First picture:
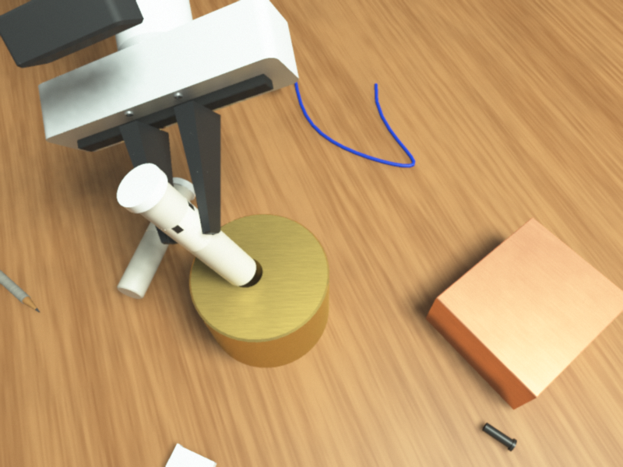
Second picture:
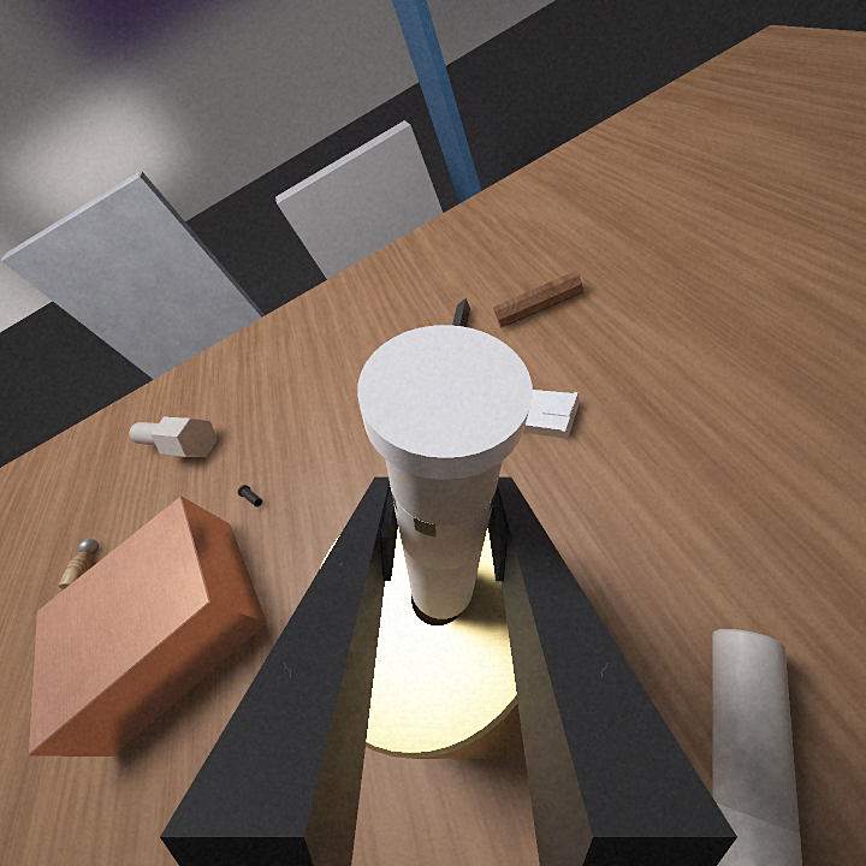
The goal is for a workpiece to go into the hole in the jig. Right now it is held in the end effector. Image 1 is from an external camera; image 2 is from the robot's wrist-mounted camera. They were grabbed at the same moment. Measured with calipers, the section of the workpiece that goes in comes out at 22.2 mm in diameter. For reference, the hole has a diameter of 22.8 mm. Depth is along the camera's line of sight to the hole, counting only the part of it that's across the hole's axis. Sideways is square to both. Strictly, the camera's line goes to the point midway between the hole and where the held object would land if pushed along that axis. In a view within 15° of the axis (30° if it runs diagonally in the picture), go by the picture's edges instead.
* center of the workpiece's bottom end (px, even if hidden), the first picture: (242, 271)
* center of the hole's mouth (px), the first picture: (246, 272)
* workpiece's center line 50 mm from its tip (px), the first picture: (201, 237)
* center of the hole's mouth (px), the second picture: (439, 592)
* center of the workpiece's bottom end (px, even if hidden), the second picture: (442, 586)
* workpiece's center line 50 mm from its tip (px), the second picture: (442, 532)
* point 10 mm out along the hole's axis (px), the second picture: (429, 584)
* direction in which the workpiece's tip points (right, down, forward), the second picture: [0.00, 0.57, 0.82]
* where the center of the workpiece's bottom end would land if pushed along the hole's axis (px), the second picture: (445, 589)
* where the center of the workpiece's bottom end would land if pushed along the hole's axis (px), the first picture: (243, 273)
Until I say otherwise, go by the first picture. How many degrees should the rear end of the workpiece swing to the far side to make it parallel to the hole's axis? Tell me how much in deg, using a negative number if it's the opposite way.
-8.9
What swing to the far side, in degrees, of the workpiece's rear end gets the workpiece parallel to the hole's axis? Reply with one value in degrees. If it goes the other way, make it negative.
-8.9
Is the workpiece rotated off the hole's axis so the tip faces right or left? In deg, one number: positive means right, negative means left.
18.9
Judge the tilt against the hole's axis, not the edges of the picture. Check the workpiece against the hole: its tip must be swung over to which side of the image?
Left
